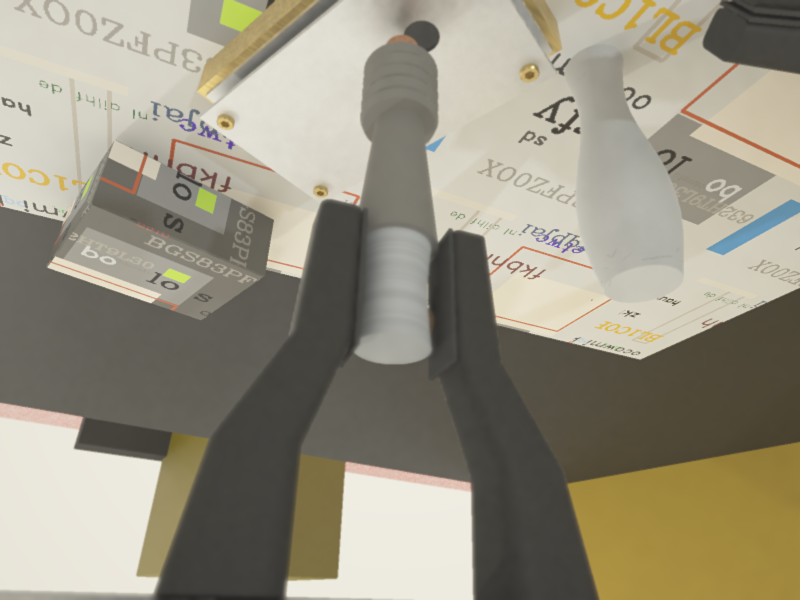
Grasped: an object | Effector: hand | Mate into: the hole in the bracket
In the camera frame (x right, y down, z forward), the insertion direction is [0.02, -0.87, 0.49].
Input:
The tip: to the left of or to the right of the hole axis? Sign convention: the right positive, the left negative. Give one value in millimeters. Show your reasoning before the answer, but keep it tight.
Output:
Tip at [401, 49], hole at [421, 37]
Gap along the axis ≈ 5.1 mm
Pushed straight in, it lands at [401, 36]
Its miss has a component of 19.6 px to the left
Scale that way ≈ 3.92 px/mm
Offset = 19.6 / 3.92 = 5.0 mm
Final answer: -5.0

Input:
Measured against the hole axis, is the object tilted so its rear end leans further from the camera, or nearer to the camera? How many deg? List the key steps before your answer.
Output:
Tip at [401, 49]
50 mm back along its center line: [396, 208]
If it were straight, that would be at [397, 207]
The difference has a component of 0.8 px further from the camera
At about 3.07 px/mm, that's 0.8 / 3.07 = 0.3 mm
Its rear end leans asin(0.3 / 50) = 0° that way
Final answer: 0°

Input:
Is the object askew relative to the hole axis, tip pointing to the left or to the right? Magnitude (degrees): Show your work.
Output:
Tip at [401, 49]
50 mm back along its center line: [396, 208]
If it were straight, that would be at [397, 207]
The difference has a component of 0.9 px to the left
At about 4.84 px/mm, that's 0.9 / 4.84 = 0.2 mm
Its rear end leans asin(0.2 / 50) = 0° that way
Final answer: 0°

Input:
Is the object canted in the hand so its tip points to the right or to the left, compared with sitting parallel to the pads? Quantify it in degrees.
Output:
0°
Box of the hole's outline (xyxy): [403, 20, 439, 53]
